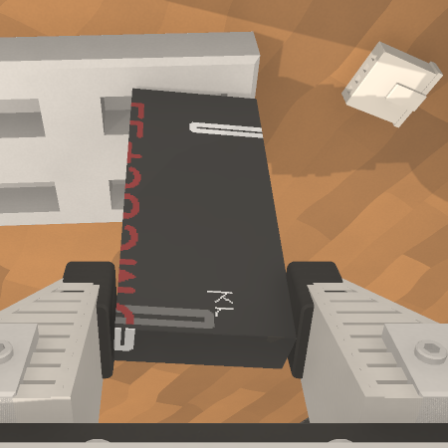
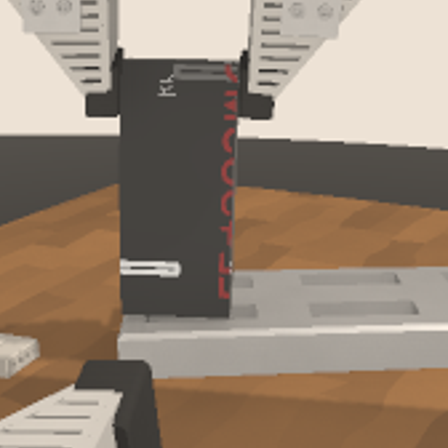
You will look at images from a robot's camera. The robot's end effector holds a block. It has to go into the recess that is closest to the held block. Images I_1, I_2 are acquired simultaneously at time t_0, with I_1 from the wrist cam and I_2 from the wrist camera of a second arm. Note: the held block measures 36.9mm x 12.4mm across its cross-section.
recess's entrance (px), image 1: [164, 114]
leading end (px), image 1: [192, 110]
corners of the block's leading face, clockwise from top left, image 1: [132, 87], [256, 98], [248, 132], [130, 123]
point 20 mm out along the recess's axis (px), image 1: [167, 155]
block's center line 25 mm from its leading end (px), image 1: [194, 164]
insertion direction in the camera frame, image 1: [-0.05, -0.75, 0.66]
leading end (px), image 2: [177, 310]
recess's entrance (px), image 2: [201, 313]
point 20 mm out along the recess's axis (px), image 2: [199, 258]
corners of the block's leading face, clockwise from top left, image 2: [127, 302], [232, 306], [229, 319], [121, 314]
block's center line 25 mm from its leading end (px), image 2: [177, 240]
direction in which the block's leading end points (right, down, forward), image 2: [-0.07, 0.91, 0.40]
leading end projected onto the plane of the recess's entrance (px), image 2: [177, 316]
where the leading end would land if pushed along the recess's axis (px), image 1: [191, 106]

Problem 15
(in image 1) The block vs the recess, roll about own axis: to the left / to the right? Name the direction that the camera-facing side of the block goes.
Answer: right

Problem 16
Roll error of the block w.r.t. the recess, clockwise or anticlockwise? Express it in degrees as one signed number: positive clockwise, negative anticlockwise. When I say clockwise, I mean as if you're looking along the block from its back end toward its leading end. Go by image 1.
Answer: 6

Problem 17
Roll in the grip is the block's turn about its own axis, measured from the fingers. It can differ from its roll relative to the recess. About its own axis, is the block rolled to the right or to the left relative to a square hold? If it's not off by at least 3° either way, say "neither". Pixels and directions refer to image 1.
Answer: right

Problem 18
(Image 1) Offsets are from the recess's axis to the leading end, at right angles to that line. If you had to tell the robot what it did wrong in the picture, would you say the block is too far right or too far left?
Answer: I'd say it's too far right.

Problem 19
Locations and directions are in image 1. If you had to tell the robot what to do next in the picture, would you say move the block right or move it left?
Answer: I'd say move it left.

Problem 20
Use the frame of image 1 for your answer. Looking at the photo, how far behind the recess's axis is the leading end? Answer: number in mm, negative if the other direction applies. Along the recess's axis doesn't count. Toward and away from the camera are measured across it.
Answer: -1.8

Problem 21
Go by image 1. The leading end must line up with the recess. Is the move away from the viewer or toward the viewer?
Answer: away

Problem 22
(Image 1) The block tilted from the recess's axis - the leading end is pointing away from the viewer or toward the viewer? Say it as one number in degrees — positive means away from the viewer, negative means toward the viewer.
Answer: -1

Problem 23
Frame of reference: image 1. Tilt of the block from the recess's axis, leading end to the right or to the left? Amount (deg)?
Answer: 3° right

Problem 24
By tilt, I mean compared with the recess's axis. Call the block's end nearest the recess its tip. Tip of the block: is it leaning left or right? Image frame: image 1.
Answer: Right.

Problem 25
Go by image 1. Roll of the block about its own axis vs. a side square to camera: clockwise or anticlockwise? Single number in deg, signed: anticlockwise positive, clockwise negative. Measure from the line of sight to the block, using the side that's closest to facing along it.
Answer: -9

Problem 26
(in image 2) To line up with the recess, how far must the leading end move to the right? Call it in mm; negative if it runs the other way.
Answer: 8.5
